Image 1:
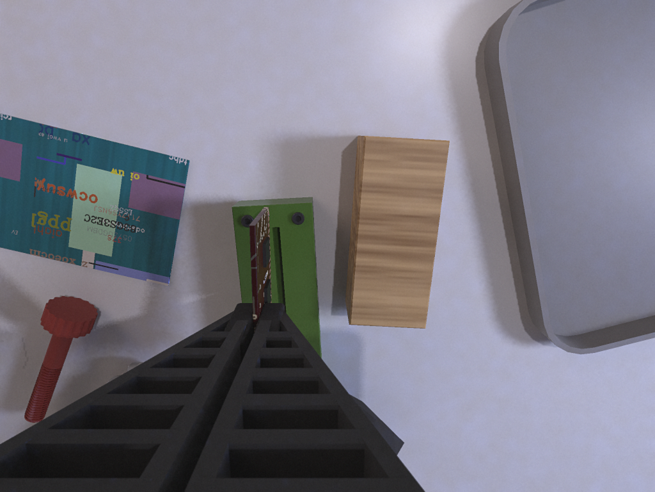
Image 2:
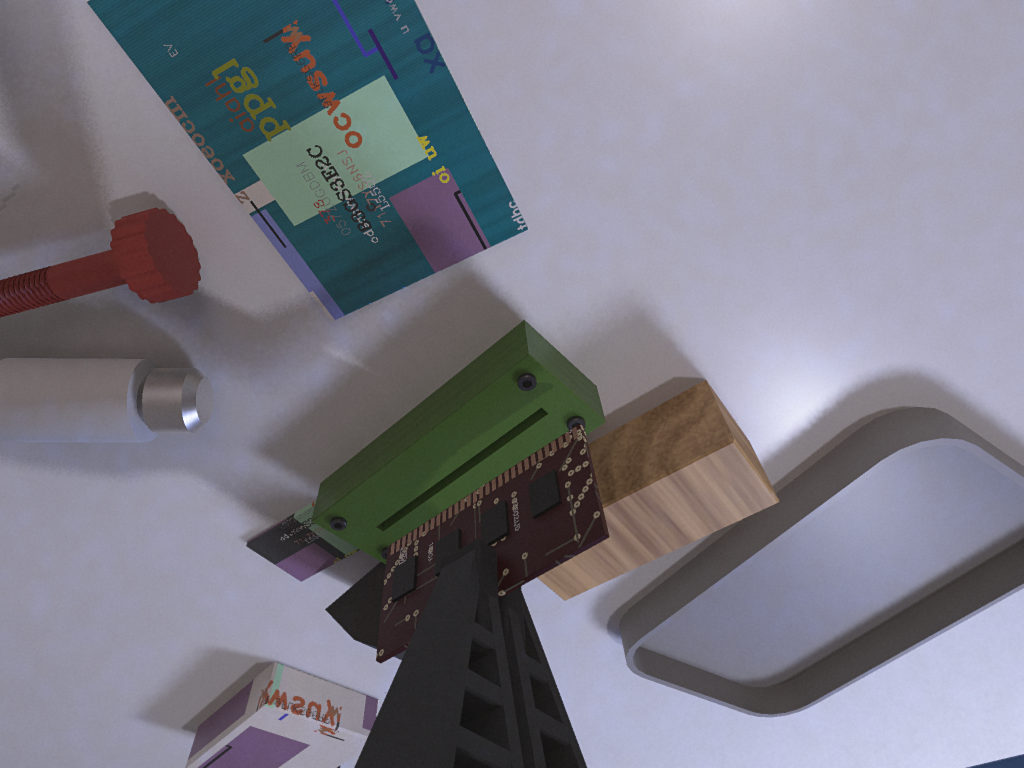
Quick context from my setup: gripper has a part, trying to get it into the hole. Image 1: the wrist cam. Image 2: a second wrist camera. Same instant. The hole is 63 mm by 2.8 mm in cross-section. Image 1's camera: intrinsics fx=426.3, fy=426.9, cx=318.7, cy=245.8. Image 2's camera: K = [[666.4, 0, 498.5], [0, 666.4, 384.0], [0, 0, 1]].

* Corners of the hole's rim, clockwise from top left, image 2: (375, 527), (541, 407), (548, 413), (383, 531)
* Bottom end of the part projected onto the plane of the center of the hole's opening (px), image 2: (478, 448)
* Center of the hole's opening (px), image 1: (282, 305)
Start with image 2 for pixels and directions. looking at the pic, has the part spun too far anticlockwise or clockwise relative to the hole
clockwise
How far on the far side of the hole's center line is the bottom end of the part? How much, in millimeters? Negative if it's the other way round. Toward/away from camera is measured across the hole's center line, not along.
-9.3
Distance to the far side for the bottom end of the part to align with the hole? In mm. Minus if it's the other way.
9.3
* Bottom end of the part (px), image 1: (269, 293)
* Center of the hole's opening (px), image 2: (456, 474)
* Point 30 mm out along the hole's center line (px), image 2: (455, 565)
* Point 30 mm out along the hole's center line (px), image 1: (274, 340)
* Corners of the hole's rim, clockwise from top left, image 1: (272, 227), (279, 227), (291, 376), (284, 376)
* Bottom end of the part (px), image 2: (479, 490)
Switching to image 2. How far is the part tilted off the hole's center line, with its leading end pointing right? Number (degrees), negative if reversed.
-1
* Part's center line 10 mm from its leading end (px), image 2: (480, 521)
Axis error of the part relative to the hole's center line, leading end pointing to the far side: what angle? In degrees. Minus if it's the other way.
0
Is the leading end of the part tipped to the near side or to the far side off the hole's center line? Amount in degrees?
0°
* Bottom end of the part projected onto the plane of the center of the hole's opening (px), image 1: (273, 279)
